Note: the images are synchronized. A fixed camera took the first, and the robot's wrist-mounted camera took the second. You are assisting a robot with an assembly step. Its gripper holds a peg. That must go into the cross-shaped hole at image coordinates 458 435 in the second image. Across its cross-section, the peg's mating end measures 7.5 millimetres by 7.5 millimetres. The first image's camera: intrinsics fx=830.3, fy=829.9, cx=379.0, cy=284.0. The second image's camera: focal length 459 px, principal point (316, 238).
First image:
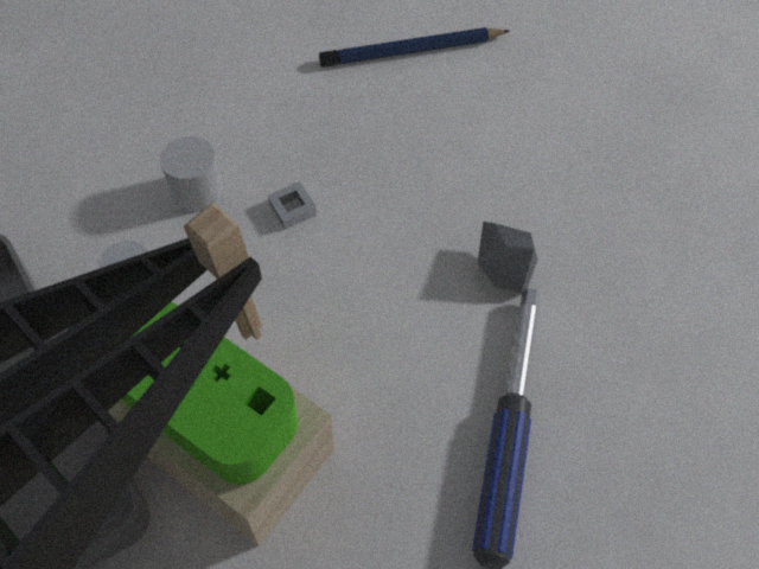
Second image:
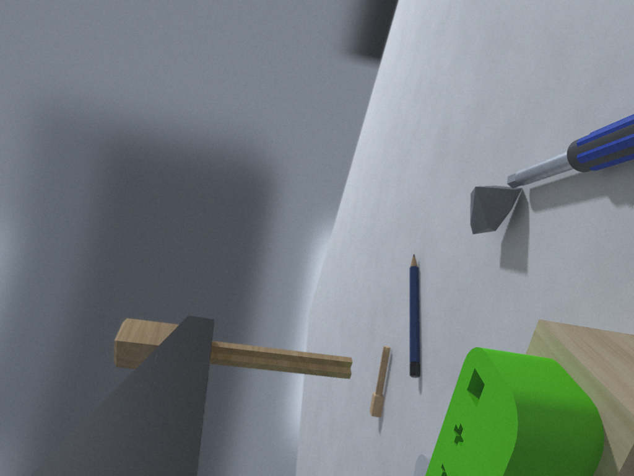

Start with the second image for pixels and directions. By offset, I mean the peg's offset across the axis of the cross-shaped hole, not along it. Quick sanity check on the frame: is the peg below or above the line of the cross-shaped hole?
Above

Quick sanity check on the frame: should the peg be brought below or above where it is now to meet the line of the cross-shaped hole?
Below

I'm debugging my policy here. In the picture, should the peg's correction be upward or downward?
Downward

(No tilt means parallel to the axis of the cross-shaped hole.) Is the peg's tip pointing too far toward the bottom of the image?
No

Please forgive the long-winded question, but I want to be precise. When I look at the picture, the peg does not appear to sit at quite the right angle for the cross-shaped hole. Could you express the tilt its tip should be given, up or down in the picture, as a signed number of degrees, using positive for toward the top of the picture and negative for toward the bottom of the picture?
-2°

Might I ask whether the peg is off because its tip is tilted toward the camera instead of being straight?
No

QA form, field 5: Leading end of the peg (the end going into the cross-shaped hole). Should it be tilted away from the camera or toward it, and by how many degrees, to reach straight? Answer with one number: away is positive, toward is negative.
-5°
